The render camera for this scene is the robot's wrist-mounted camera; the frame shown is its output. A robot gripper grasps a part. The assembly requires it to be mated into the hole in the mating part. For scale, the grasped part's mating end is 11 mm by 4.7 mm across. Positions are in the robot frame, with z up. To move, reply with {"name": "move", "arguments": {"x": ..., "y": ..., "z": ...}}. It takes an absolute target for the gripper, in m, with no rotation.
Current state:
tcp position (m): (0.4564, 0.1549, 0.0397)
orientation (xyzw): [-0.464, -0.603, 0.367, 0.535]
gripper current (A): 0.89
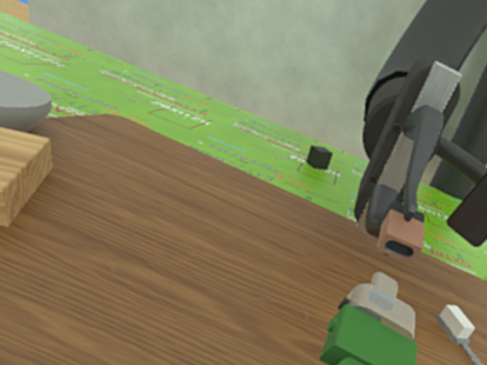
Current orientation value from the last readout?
[-0.464, -0.603, 0.367, 0.535]
